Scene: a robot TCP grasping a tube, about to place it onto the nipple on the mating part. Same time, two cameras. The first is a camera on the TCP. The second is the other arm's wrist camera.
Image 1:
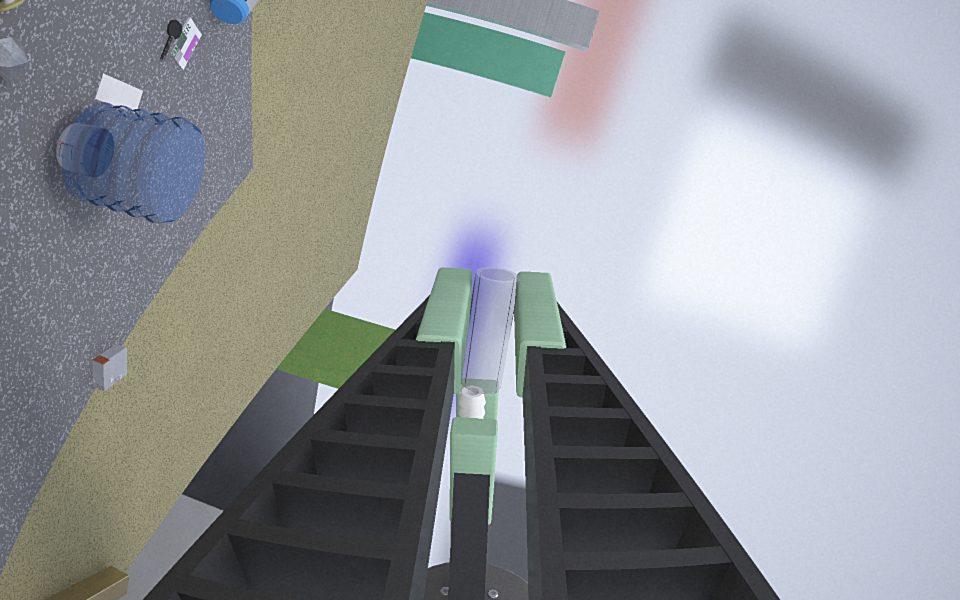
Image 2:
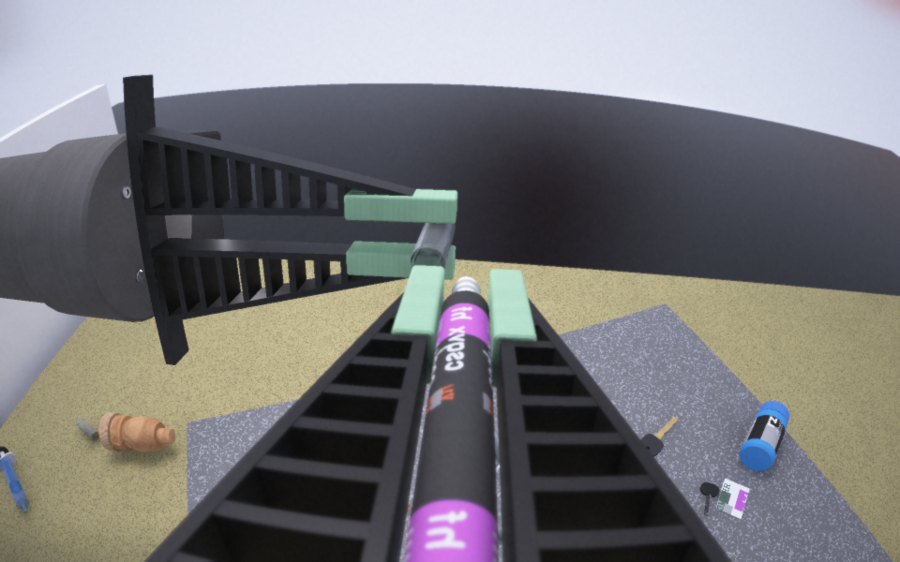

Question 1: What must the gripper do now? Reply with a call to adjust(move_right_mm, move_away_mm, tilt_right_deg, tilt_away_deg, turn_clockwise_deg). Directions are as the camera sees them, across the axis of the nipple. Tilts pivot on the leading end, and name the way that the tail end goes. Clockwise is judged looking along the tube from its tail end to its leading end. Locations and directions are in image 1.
adjust(-2.3, 12.0, -5, -3, 0)
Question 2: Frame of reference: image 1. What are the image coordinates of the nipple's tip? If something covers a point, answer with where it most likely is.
[472, 391]
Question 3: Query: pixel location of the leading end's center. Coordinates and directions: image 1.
[480, 383]
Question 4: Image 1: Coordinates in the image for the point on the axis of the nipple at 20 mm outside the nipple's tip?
[474, 331]
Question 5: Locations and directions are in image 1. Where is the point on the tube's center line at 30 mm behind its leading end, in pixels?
[497, 276]
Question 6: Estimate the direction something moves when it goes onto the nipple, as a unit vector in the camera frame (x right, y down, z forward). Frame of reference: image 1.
[-0.04, 0.91, 0.41]
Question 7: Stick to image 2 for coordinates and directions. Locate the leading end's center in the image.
[427, 263]
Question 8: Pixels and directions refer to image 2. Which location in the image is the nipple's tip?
[466, 287]
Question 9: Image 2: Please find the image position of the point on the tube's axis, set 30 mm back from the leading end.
[440, 226]
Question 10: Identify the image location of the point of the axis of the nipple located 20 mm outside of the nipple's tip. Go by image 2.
[467, 262]
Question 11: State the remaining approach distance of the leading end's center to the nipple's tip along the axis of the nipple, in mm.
10.9 mm
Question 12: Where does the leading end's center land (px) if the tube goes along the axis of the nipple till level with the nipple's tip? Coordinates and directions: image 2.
[424, 276]
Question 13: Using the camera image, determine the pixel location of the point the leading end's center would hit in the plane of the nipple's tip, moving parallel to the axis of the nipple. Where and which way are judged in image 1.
[479, 416]
